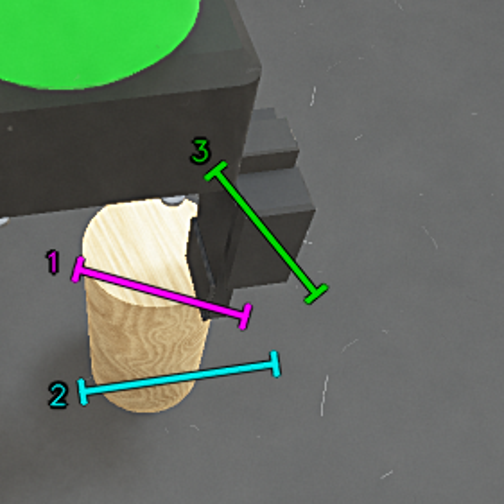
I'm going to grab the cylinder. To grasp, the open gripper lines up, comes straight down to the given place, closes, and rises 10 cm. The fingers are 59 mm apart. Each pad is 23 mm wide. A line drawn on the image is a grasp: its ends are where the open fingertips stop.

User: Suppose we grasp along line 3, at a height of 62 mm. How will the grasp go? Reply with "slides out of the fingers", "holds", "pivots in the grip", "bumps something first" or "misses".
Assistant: misses
